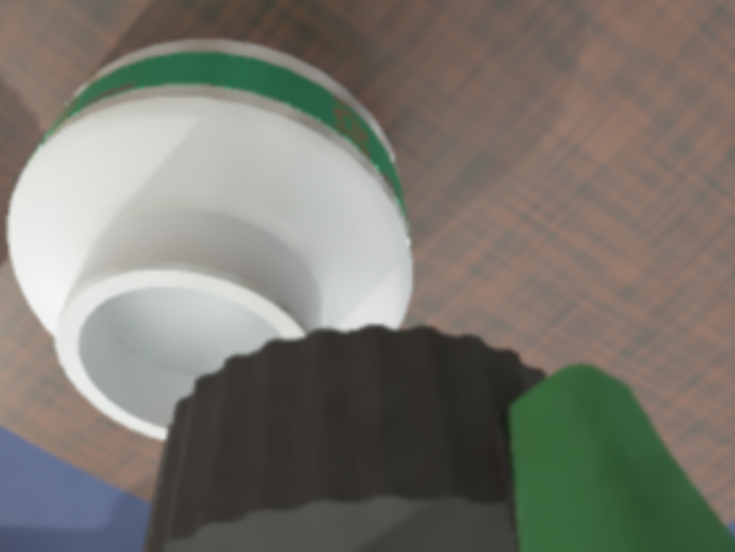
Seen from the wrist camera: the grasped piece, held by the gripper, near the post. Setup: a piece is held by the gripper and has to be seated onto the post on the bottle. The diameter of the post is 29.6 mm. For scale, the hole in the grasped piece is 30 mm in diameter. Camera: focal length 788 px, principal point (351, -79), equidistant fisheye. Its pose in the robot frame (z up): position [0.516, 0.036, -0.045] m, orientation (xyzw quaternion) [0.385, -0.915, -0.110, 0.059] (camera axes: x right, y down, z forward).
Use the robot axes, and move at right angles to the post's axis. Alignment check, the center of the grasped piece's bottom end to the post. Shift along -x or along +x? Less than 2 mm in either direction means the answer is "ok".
+x
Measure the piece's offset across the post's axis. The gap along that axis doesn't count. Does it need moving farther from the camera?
Yes.
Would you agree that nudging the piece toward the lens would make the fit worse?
Yes
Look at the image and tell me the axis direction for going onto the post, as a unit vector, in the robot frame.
[0.00, 0.00, -1.00]
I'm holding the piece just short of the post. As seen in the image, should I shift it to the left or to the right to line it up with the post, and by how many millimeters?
To the left, 18.2 mm
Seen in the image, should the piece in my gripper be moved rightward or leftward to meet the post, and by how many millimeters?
Leftward, 18.2 mm
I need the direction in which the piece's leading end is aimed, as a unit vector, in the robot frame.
[0.00, 0.00, -1.00]
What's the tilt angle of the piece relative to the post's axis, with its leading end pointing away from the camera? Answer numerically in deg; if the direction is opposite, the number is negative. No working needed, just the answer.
0
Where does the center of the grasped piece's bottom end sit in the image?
(369, 460)
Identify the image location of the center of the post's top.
(186, 367)
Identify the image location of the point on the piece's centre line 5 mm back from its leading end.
(371, 505)
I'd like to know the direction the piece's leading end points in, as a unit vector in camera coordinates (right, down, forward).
[-0.02, -0.25, 0.97]
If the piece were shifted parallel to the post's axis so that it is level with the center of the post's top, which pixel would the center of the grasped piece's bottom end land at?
(363, 336)
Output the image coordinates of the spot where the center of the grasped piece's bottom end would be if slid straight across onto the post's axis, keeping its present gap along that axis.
(162, 487)
